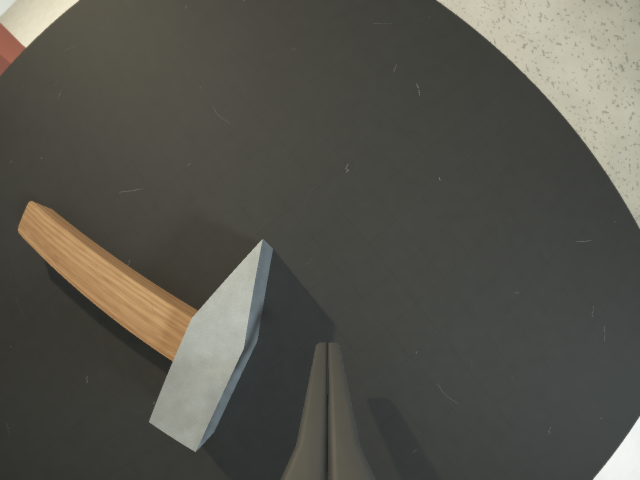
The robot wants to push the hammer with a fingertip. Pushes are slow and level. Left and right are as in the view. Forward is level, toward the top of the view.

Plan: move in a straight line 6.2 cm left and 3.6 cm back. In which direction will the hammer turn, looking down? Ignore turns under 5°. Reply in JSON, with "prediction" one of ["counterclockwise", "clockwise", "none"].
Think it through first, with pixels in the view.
The push goes from (327, 346) to (204, 409).
In the view, it goes mostly left.
The center of mass is at (198, 352). Projected to the push's height, it's at (191, 355).
The push's line passes below the center of mass.
Pushing left, below the center of mass, turns it clockwise.
Answer: {"prediction": "clockwise"}
